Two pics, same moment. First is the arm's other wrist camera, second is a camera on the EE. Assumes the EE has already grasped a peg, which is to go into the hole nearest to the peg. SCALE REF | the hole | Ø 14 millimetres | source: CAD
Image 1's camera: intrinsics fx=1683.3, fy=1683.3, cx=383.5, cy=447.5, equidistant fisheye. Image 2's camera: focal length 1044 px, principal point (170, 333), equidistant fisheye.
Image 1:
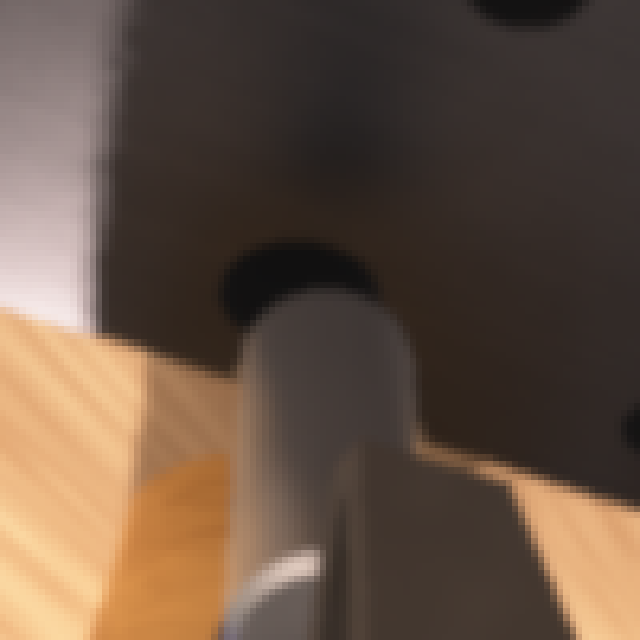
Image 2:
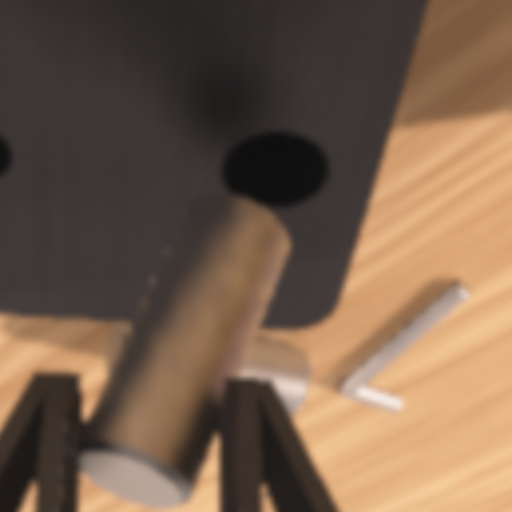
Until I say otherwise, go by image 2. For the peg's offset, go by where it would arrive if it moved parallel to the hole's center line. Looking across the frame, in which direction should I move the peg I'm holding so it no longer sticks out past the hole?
To the right.

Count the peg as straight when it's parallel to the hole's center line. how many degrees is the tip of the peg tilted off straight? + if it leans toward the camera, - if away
+3.3°

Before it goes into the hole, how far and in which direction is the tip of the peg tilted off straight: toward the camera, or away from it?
3.3° toward the camera

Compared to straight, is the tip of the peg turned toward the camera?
Yes

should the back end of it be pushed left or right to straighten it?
right

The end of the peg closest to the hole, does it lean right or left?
It leans right.

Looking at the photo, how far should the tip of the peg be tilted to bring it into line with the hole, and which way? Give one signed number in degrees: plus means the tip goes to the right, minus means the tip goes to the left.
-20.0°

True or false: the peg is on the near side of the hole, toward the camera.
True

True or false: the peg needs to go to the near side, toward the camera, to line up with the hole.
False

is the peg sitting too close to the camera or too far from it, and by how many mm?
too close to the camera, 1.4 mm
